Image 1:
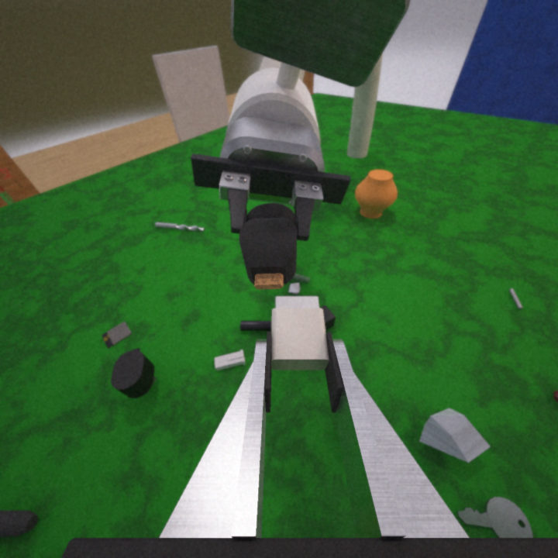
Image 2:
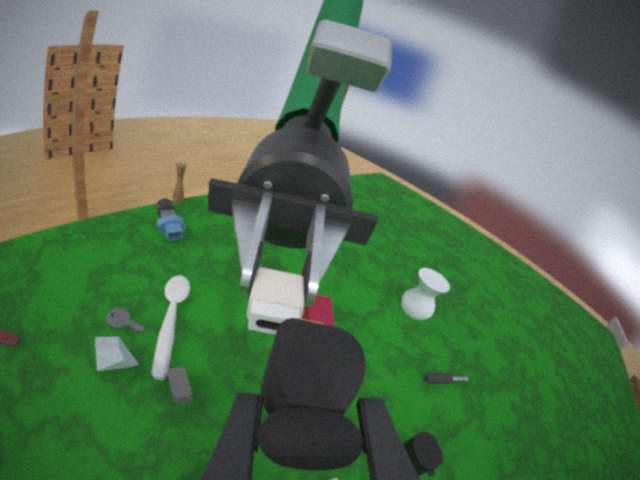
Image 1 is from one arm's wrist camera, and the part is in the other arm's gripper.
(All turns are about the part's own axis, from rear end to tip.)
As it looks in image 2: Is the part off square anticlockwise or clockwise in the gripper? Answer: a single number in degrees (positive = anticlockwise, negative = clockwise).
-11
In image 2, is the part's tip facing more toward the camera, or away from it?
away
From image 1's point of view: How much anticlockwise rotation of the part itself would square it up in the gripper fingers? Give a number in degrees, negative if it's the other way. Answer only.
-11
